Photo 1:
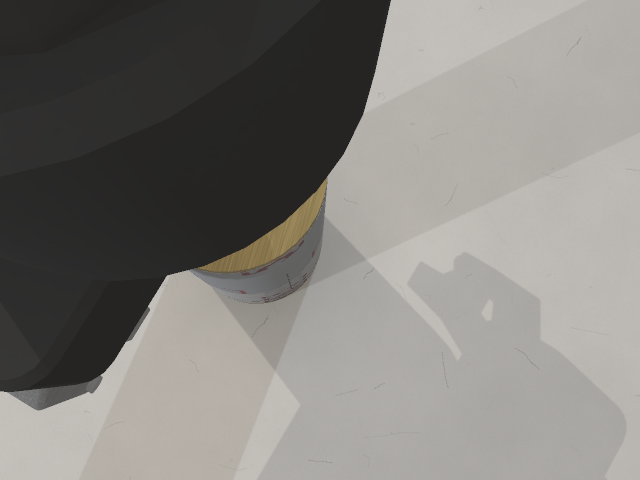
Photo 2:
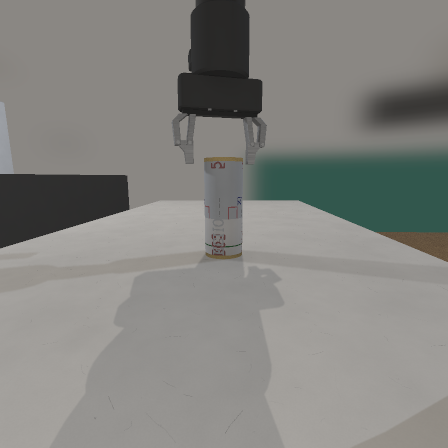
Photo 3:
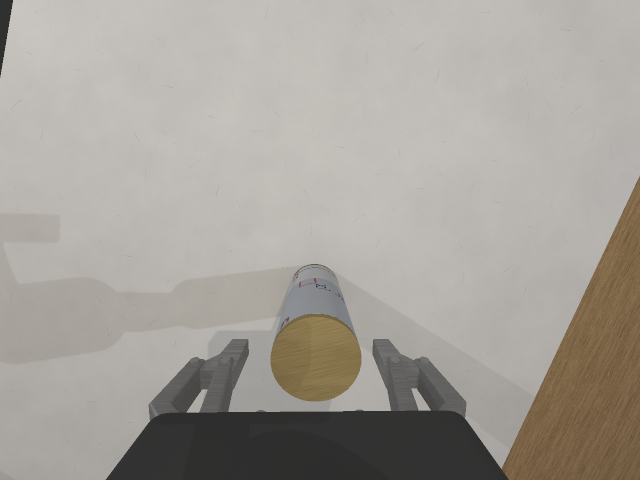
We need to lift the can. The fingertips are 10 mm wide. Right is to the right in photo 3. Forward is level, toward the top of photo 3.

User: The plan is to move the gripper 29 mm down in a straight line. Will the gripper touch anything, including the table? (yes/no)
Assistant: no
